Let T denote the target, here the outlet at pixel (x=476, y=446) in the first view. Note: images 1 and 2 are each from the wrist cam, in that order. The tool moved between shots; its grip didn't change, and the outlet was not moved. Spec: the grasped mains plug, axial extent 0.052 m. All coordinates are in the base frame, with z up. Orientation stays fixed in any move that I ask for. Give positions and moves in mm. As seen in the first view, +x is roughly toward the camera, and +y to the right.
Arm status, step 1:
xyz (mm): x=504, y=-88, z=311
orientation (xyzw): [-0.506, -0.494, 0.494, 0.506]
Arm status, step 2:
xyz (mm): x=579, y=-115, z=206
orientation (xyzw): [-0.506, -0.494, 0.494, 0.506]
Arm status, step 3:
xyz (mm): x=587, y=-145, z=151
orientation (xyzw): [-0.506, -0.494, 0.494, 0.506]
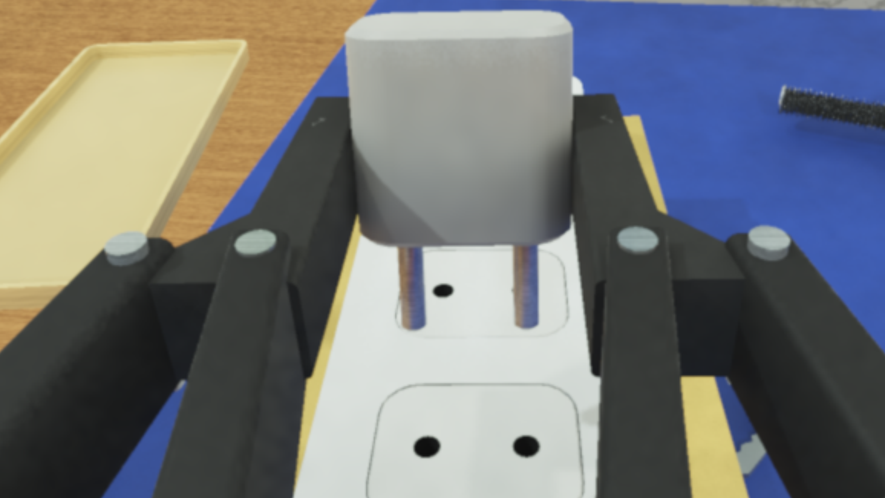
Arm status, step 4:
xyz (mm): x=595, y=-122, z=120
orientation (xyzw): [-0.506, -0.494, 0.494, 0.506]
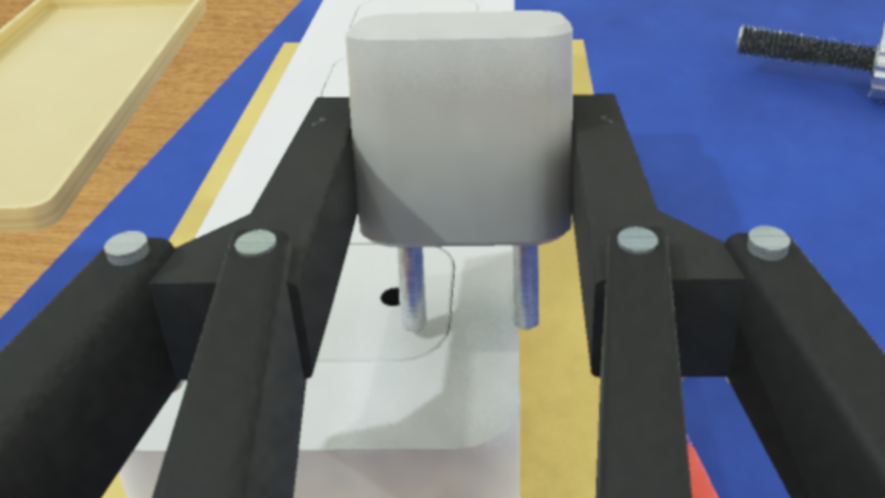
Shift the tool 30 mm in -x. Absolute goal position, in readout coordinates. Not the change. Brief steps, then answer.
Now at x=595, y=-122, z=120
Move by x=-30, y=0, z=0
x: 595 - 30 = 565
y: -122 + 0 = -122
z: 120 + 0 = 120
So: x=565, y=-122, z=120
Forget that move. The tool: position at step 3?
x=587, y=-145, z=151
